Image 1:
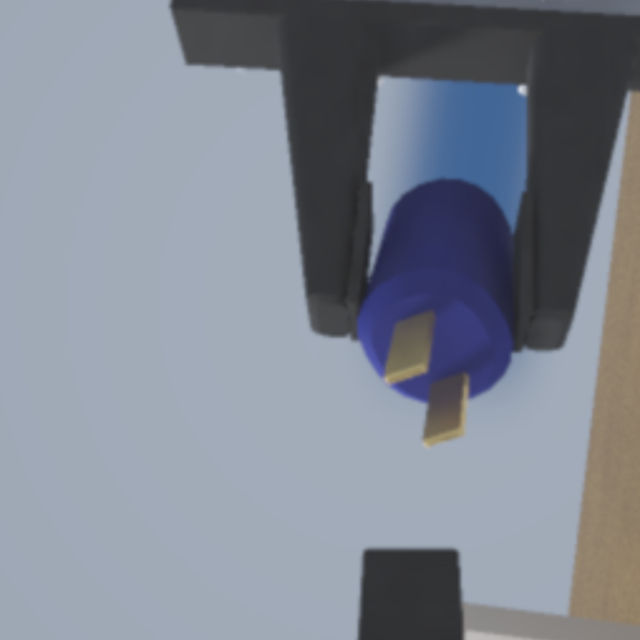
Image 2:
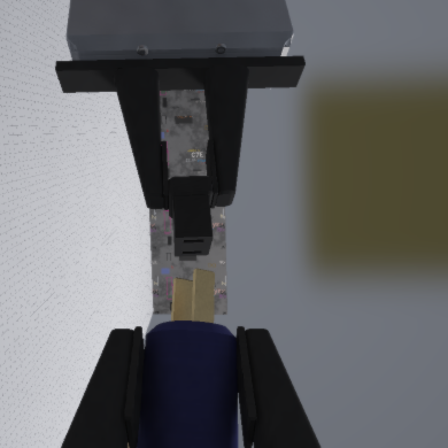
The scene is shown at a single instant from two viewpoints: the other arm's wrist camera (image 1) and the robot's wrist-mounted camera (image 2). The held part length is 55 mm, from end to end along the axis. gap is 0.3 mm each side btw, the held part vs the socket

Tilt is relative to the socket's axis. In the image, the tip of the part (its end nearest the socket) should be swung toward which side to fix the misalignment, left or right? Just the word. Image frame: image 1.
right
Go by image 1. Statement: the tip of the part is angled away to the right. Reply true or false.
false
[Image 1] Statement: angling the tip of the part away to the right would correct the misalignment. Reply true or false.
true
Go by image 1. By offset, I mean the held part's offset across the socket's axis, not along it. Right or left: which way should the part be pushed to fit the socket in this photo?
It should be pushed to the left.
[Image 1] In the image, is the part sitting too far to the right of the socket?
Yes
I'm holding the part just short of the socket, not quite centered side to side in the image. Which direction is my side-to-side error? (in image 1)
Rightward.
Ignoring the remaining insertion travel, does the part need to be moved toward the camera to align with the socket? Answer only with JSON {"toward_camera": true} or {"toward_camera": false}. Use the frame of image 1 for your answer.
{"toward_camera": false}
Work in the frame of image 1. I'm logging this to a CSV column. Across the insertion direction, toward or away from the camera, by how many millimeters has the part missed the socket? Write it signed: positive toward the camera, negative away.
22.1
